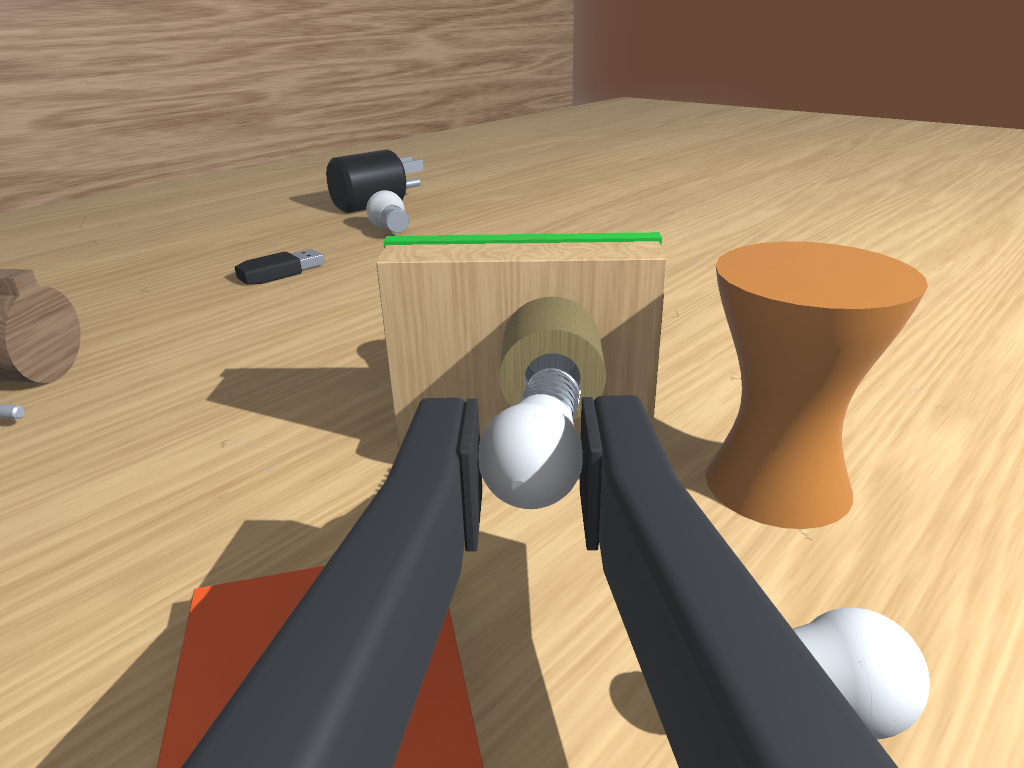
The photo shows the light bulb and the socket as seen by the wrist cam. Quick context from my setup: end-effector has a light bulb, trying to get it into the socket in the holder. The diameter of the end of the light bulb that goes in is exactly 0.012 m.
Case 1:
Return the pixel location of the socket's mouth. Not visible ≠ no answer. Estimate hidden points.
(552, 378)
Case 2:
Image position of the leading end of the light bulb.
(553, 391)
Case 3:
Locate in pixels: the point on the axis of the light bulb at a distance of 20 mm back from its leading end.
(535, 441)
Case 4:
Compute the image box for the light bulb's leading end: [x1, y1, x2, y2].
[528, 367, 580, 413]
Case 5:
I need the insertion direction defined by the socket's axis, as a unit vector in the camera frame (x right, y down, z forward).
[0.03, -0.48, 0.88]
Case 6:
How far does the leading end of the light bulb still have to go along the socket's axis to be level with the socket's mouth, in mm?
6 mm
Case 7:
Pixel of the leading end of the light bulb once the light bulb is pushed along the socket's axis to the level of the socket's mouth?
(553, 379)
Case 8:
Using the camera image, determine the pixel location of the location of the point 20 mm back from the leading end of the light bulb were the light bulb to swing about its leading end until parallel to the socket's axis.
(555, 441)
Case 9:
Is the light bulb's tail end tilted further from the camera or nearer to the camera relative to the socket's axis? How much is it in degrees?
0 deg
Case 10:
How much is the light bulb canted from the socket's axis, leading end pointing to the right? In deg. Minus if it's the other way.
+11
